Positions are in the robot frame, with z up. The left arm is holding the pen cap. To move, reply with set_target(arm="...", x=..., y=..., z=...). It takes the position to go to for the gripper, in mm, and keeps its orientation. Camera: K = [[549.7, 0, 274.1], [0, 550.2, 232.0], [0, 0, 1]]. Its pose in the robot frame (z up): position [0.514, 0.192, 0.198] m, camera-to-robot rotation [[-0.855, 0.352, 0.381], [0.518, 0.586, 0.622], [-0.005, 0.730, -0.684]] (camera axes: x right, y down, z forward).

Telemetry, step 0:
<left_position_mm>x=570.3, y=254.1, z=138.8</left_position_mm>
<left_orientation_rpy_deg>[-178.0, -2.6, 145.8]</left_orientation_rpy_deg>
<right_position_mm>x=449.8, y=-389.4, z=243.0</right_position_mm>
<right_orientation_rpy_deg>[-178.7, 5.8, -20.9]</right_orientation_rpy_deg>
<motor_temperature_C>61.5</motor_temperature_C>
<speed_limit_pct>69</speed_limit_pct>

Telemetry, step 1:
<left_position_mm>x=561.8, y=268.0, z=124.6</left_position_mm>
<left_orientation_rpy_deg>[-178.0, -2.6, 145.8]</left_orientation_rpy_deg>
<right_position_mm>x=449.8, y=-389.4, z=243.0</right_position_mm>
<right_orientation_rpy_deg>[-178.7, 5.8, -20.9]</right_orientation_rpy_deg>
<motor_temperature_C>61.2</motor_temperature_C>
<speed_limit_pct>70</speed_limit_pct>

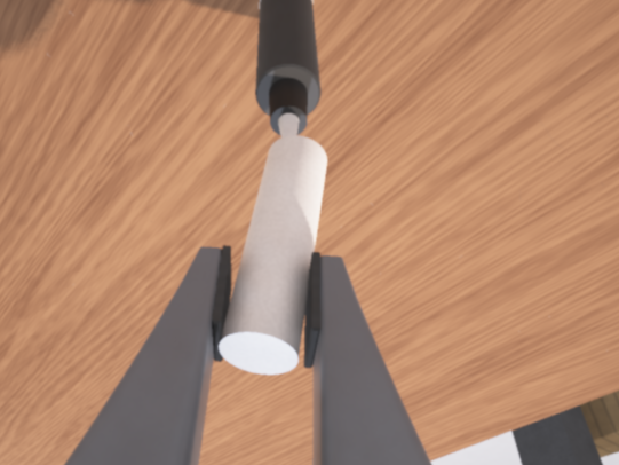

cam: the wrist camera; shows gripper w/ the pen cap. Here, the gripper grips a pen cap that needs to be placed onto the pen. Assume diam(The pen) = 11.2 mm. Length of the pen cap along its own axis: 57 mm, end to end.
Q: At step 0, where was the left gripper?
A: x=570.3, y=254.1, z=138.8
